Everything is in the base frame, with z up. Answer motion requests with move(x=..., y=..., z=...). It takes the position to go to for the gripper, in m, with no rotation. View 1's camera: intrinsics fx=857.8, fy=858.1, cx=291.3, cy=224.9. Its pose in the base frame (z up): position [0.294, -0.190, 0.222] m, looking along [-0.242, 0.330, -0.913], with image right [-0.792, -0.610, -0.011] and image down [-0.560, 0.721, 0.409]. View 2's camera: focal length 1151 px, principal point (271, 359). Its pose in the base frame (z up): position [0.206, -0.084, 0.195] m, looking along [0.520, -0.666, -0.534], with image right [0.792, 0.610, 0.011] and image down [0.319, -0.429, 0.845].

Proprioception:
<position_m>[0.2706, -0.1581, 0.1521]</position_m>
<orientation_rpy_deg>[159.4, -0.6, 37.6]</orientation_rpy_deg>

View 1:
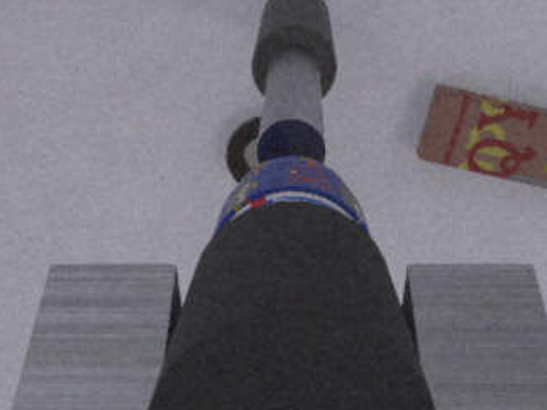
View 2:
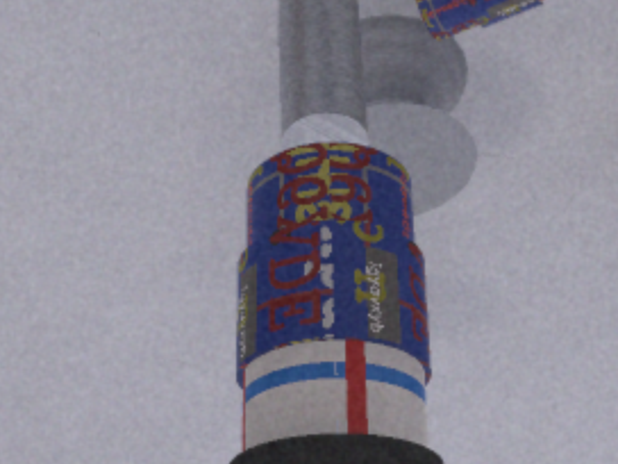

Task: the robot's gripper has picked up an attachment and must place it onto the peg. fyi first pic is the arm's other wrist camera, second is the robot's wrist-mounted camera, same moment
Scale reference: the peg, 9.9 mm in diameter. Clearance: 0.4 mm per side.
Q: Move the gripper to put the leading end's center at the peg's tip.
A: move(x=0.2741, y=-0.1623, z=0.1411)
